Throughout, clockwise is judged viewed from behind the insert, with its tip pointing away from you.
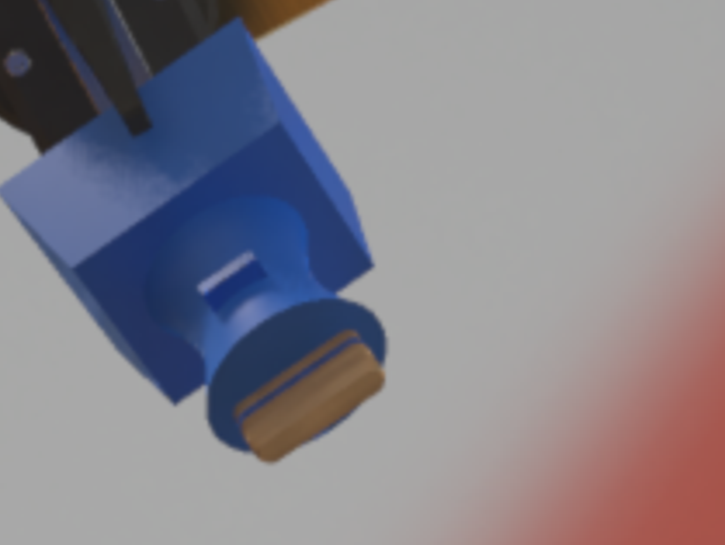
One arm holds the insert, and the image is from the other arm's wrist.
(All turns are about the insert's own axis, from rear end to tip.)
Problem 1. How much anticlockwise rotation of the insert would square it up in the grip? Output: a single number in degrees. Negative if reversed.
6
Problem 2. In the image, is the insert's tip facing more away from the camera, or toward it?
Toward
